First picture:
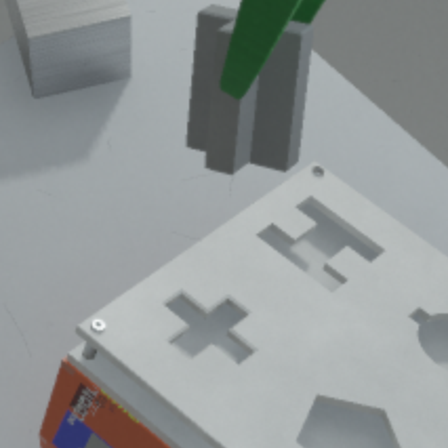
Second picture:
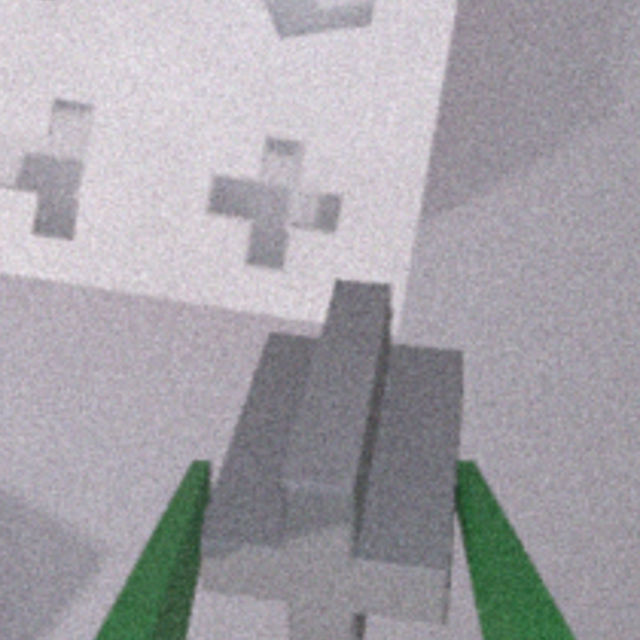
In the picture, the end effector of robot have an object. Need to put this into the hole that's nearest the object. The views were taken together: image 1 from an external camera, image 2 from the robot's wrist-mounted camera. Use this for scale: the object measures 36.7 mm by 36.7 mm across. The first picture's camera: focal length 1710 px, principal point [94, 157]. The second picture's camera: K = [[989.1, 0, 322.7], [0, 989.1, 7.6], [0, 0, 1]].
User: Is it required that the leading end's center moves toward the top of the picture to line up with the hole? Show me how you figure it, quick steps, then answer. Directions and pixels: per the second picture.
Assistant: Leading end at [365, 361], hole at [276, 204]
Gap along the axis ≈ 95.1 mm
Pushed straight in, it lands at [338, 228]
Its miss has a component of 24.2 px toward the bottom of the picture
Scale that way ≈ 3.47 px/mm
Offset = 24.2 / 3.47 = 7.0 mm
Answer: yes
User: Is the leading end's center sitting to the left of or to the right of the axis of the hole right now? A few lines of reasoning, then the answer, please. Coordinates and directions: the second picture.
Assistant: Leading end at [365, 361], hole at [276, 204]
Gap along the axis ≈ 95.1 mm
Pushed straight in, it lands at [338, 228]
Its miss has a component of 62.1 px right
Scale that way ≈ 3.51 px/mm
Offset = 62.1 / 3.51 = 17.7 mm
Answer: right
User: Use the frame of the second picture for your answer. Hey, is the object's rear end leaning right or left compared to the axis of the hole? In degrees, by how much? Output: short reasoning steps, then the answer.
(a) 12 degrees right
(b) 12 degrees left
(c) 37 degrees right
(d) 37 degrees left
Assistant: Leading end at [365, 361]
30 mm back along its center line: [340, 485]
If it were straight, that would be at [381, 436]
The difference has a component of 39.6 px left
At about 6.23 px/mm, that's 39.6 / 6.23 = 6.4 mm
Its rear end leans asin(6.4 / 30) = 12° that way, so its leading end points right
Answer: b
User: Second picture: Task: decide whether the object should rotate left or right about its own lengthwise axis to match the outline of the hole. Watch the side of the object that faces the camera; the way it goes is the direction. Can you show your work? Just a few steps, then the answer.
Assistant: Across its leading end, its midline runs from [274, 352] to [459, 370]
Matched to the hole, that would run from [275, 339] to [457, 383]
So it's rolled about 10° left
Answer: right
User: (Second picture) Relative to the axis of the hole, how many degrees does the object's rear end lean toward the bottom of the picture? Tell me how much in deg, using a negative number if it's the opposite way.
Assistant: 17
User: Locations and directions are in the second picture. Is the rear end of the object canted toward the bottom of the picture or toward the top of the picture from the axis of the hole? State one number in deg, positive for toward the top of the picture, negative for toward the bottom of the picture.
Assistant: -17
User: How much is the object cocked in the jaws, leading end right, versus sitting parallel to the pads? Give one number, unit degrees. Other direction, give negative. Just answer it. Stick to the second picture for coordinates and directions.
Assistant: 10
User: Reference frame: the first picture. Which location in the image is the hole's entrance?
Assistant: [210, 326]
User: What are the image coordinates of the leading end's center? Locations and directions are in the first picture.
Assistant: [241, 156]
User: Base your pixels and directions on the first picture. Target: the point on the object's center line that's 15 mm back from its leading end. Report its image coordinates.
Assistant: [245, 114]
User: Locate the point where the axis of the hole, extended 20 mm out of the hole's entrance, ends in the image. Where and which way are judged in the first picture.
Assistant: [224, 290]
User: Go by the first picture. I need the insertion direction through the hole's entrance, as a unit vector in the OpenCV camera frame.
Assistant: [-0.22, 0.73, 0.65]
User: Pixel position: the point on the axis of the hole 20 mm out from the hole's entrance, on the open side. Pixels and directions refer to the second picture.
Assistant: [275, 222]
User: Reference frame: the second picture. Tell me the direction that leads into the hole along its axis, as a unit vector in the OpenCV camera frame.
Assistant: [-0.04, -0.04, 1.00]
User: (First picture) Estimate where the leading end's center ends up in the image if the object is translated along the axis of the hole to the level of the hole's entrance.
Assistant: [171, 343]
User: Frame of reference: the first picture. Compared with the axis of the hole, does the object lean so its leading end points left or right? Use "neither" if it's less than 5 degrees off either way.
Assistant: right
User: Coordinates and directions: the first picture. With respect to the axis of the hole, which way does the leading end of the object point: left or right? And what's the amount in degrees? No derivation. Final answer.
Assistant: 14 degrees right
